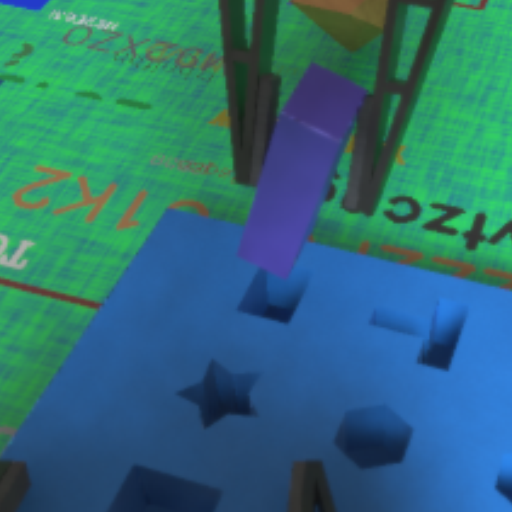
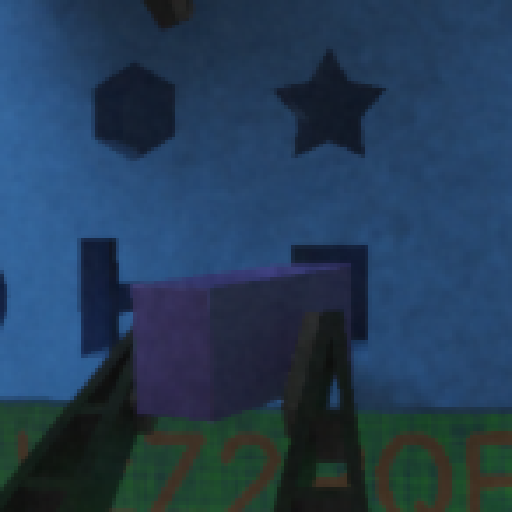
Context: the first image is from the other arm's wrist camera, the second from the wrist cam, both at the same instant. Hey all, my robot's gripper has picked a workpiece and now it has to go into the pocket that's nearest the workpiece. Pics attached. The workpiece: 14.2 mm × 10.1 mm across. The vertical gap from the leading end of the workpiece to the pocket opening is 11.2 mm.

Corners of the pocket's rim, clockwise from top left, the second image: (291, 246), (367, 246), (368, 352), (292, 352)
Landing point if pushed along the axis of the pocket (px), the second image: (330, 310)
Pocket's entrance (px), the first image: (276, 290)
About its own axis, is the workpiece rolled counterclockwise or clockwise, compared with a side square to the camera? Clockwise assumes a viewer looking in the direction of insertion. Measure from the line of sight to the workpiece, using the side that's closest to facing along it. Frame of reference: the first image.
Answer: Clockwise
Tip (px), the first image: (275, 243)
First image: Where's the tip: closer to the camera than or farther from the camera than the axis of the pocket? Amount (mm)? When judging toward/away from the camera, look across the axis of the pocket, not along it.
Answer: 1.4 mm farther
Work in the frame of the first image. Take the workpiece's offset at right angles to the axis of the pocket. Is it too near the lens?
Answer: No
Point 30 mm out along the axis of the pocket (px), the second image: (291, 322)
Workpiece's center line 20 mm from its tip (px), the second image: (239, 336)
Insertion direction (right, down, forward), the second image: [0.00, -0.06, 1.00]
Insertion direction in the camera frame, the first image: [-0.01, 0.57, 0.82]
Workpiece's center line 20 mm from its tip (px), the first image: (302, 167)
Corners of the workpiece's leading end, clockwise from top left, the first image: (264, 207), (312, 230), (286, 280), (236, 256)
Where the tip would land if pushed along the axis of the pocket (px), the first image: (278, 285)
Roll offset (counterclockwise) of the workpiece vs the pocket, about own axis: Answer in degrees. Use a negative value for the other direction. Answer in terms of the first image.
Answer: 0.0
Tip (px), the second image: (317, 318)
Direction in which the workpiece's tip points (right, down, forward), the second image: [0.30, -0.06, 0.95]
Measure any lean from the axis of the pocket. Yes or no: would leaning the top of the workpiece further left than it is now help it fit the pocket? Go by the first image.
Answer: yes
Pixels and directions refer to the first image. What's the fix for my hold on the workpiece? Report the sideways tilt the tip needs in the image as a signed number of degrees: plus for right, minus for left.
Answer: 16.3°
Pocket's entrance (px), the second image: (329, 299)
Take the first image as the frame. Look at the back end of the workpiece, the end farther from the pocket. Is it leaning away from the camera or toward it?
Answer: Toward it
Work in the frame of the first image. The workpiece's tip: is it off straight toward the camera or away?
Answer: Away, by 7.2°.
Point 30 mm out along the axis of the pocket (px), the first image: (265, 166)
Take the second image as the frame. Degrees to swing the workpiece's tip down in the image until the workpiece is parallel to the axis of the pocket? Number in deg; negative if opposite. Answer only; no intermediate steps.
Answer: 0.4
